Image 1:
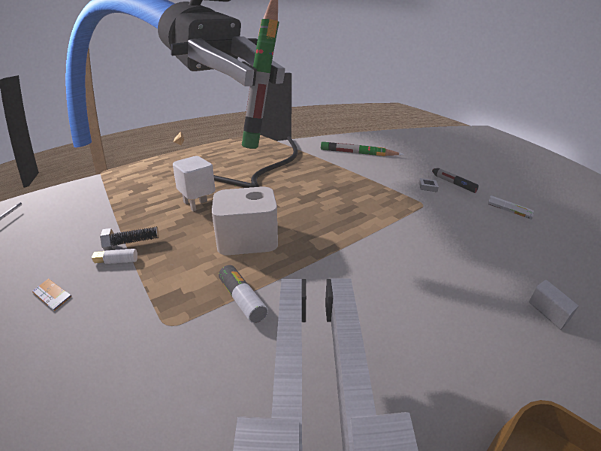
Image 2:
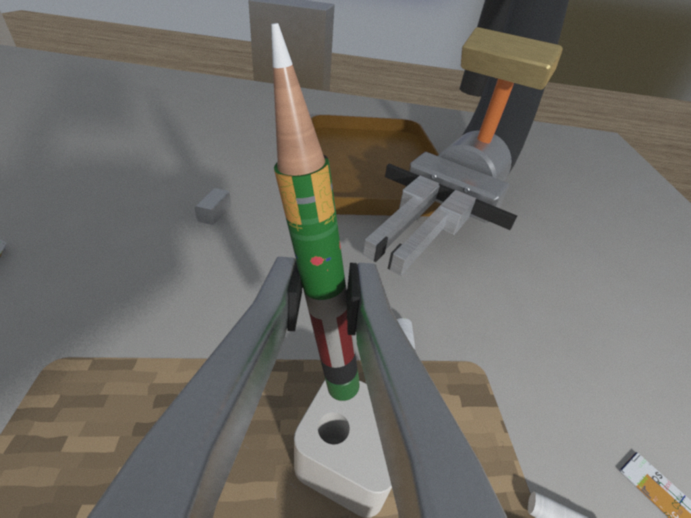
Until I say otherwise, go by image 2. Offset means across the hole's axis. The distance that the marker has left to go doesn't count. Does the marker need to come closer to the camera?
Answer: No.

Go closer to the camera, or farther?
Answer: Farther.

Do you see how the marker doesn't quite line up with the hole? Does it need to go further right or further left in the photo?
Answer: It needs to go further left.

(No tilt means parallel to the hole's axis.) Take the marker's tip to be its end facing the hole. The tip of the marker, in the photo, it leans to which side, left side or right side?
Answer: right

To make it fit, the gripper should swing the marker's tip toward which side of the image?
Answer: Left
